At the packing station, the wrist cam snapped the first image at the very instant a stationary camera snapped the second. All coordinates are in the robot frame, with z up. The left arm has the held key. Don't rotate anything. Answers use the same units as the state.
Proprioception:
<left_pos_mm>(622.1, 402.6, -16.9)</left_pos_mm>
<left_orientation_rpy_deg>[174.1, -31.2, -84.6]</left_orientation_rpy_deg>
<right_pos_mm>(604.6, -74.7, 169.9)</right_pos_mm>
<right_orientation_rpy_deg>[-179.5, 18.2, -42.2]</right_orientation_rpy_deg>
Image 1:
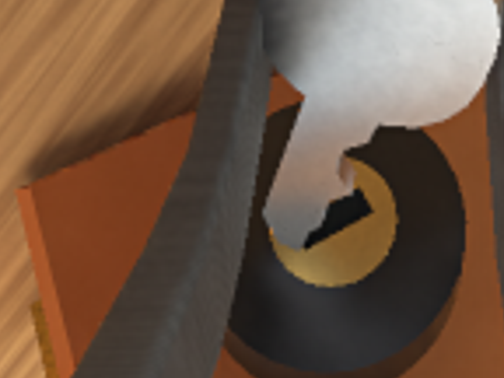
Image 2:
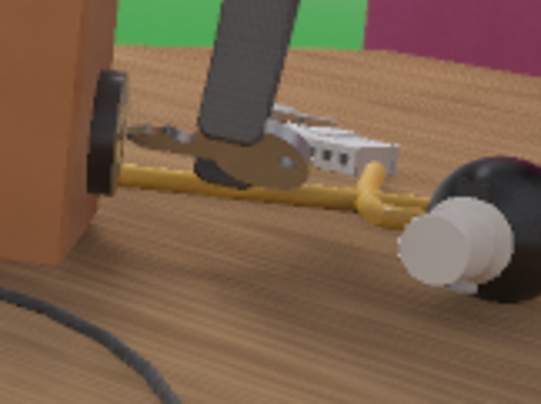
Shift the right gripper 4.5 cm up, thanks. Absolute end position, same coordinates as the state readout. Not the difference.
(604.6, -74.7, 214.9)
